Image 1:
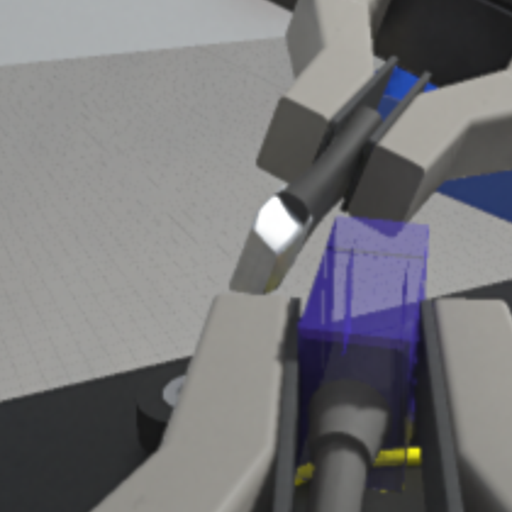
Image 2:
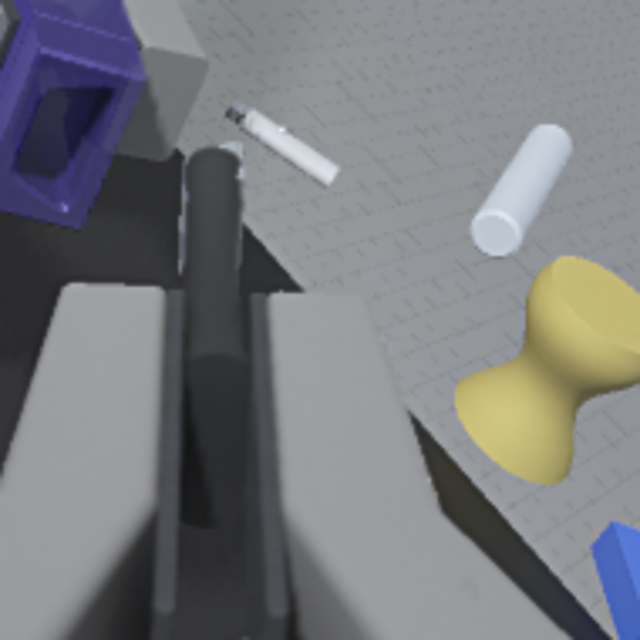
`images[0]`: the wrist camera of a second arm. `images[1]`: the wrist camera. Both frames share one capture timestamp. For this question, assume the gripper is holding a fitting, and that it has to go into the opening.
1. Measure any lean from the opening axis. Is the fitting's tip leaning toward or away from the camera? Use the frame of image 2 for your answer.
It's leaning away from the camera.
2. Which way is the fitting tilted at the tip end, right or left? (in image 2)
Right
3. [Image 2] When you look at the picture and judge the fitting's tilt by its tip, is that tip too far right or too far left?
The tip is too far right.
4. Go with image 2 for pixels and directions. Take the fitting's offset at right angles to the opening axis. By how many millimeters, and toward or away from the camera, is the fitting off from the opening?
9 mm away from the camera.
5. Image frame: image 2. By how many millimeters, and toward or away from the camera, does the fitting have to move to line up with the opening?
9 mm toward the camera.
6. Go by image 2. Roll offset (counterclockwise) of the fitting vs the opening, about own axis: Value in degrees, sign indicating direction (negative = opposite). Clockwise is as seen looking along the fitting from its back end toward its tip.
+19
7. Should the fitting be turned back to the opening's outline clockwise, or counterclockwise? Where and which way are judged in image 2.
clockwise
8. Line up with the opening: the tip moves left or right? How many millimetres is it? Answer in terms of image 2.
left, 13 mm
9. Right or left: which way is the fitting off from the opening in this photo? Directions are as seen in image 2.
It's off to the right.
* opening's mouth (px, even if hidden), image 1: (379, 285)
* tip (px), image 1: (254, 267)
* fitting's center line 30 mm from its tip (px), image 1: (336, 170)
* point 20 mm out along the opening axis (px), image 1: (397, 207)
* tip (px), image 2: (210, 185)
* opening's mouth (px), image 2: (61, 143)
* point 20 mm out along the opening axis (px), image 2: (80, 264)
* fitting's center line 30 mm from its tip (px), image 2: (212, 371)
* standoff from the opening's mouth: 1 mm
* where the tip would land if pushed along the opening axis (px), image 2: (209, 181)
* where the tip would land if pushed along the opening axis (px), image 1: (253, 270)
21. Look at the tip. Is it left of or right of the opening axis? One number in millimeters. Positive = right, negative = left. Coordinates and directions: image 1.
-15
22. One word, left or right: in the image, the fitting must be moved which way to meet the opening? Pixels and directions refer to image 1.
right
